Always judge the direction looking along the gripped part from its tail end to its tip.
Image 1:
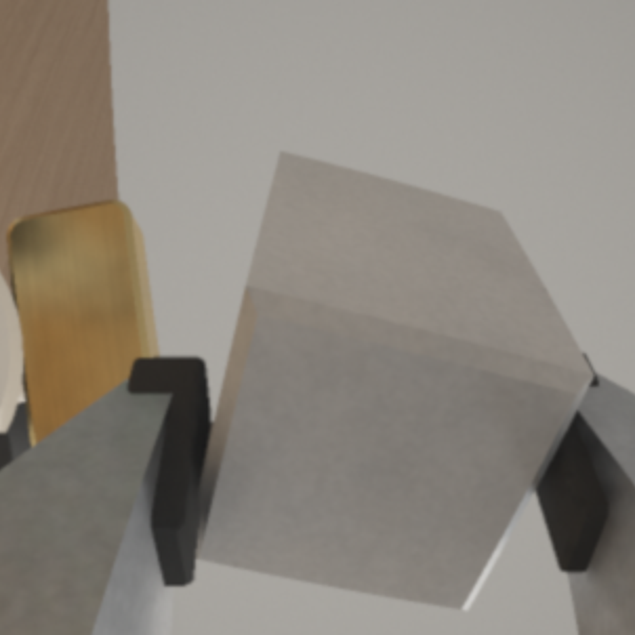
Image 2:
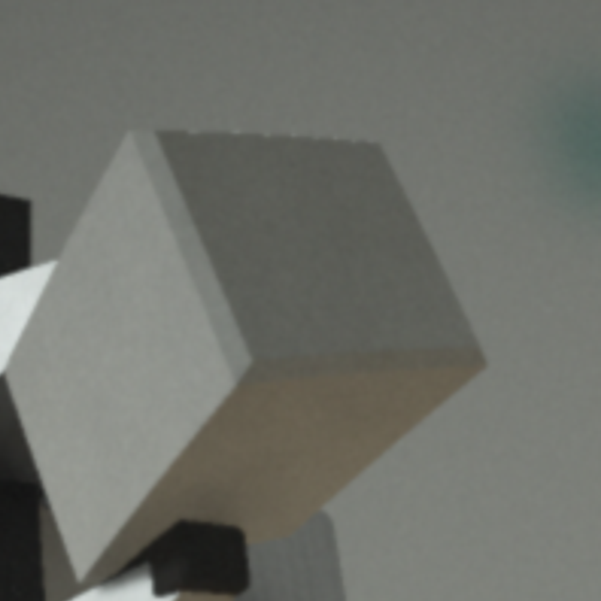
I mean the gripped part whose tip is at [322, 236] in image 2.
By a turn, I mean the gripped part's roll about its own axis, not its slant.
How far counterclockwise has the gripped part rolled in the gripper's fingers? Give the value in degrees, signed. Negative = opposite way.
-15
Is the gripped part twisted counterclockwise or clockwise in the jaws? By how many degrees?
15 deg clockwise
